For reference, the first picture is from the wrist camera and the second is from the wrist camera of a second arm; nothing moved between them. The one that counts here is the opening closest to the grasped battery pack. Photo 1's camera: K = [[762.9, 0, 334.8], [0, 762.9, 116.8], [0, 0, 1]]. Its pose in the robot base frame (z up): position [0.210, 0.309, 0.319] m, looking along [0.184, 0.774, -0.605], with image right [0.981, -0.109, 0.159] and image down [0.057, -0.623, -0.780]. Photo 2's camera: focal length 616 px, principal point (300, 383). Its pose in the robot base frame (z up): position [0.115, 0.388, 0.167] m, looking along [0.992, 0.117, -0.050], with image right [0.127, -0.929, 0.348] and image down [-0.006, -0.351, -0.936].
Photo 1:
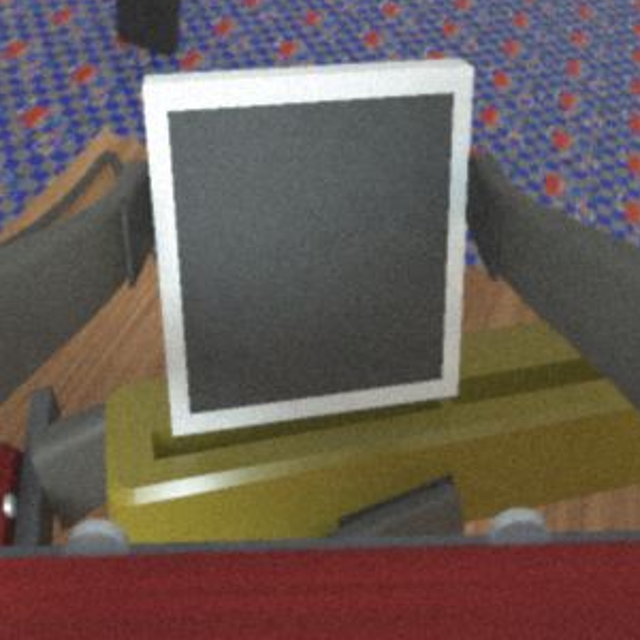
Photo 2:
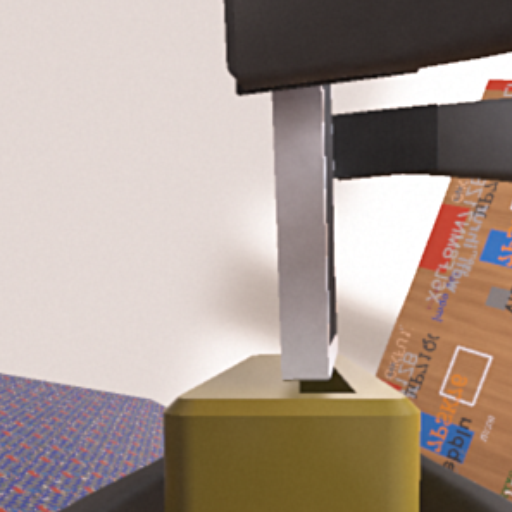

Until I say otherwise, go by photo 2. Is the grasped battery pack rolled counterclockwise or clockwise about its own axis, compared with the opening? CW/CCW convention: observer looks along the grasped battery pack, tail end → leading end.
Clockwise

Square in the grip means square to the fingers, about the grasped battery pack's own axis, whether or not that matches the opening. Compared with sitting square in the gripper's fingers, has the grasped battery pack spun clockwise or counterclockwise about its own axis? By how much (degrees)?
Counterclockwise, 10°

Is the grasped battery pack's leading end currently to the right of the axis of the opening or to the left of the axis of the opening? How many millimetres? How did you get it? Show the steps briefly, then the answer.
Leading end at (316, 363), opening at (320, 376)
Gap along the axis ≈ 2.5 mm
Pushed straight in, it lands at (316, 374)
Its miss has a component of 4.4 px left
Scale that way ≈ 4.91 px/mm
Offset = 4.4 / 4.91 = 0.9 mm
Answer: Left, 0.9 mm

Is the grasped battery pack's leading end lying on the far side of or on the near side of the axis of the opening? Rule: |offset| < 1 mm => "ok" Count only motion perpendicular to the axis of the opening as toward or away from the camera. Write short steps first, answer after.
Photo 2: leading end at (316, 363), opening at (320, 376)
Photo 1: leading end at (317, 404), opening at (301, 419)
Let g be the gap along the axis, d the offset away from photo 2's camera, and s the offset to the right in photo 2
s ≈ -0.9 mm
In photo 2 it looks 2.8 mm out along the axis: 1.0 g + 0.08 d = 2.8
In photo 1 it looks 3.5 mm across the axis (right is positive): 0.97 d + 0.22 s = 3.5
Solving: g = 2.5 mm, d = 3.8 mm
Answer: Far side

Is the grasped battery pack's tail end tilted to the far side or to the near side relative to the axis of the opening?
Near side

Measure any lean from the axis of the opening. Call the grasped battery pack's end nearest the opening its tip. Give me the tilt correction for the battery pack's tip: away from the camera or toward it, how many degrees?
Toward the camera, 2°

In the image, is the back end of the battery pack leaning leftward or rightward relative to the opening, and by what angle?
Leftward, 2°

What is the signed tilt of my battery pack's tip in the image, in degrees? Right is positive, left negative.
2°
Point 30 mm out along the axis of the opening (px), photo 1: (303, 301)
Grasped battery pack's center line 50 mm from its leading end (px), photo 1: (313, 197)
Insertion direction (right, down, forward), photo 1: [-0.03, 0.95, 0.32]
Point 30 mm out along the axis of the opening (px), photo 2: (321, 224)
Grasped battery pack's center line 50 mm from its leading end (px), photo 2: (309, 110)
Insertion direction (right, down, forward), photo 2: [0.00, 1.00, 0.09]
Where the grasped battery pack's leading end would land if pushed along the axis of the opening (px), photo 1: (317, 414)

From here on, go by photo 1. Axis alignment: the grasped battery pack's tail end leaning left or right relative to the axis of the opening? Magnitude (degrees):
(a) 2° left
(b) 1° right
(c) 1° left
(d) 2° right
a

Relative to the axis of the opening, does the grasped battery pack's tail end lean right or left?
Left
